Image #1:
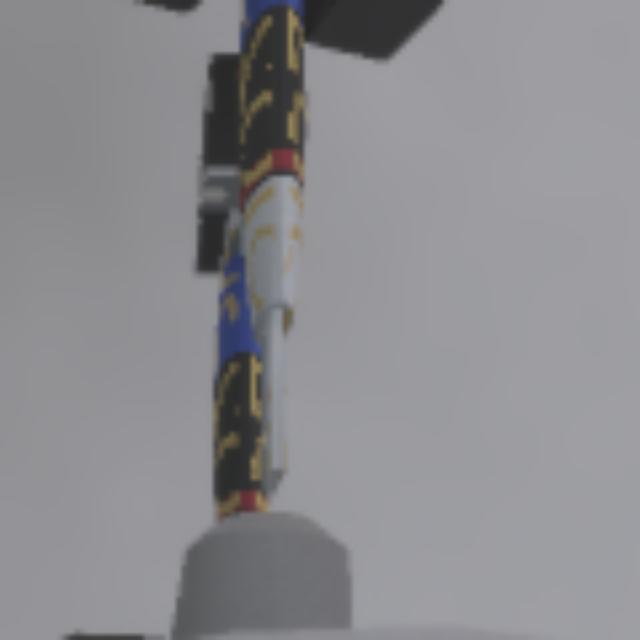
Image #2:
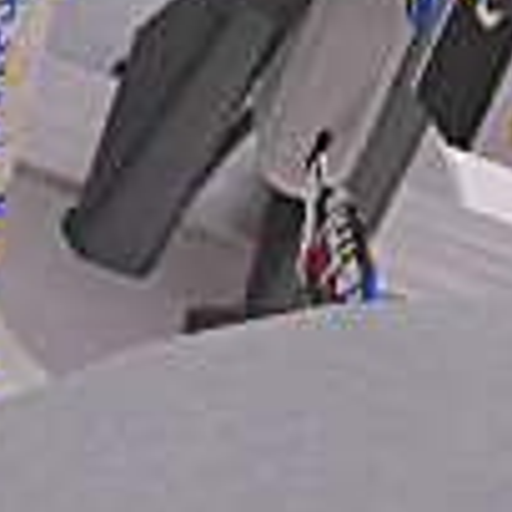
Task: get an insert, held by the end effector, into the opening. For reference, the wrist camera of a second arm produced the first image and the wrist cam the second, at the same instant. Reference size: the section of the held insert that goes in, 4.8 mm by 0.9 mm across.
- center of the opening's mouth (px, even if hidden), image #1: (277, 533)
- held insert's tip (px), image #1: (274, 481)
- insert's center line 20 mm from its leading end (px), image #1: (271, 223)
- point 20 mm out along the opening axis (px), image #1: (272, 270)
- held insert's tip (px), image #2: (313, 171)
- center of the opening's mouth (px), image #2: (318, 151)
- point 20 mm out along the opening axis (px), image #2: (330, 231)
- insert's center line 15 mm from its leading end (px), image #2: (323, 231)
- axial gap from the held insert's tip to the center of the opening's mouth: 0.003 m
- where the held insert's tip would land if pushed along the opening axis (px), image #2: (311, 159)
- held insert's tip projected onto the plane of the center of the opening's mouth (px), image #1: (274, 528)
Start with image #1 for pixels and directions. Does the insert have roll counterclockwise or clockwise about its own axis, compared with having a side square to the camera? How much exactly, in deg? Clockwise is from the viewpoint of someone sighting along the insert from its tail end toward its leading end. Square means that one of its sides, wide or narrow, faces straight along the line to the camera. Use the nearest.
Unclear from this view: probably between 1° clockwise and 34° counterclockwise. A closer look or another angle would help.
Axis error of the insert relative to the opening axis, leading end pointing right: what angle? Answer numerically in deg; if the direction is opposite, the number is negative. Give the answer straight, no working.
0
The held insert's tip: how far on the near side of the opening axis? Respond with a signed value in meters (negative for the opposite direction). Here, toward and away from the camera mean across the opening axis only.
+0.001
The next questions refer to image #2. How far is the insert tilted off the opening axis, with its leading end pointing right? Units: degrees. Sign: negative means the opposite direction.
-1
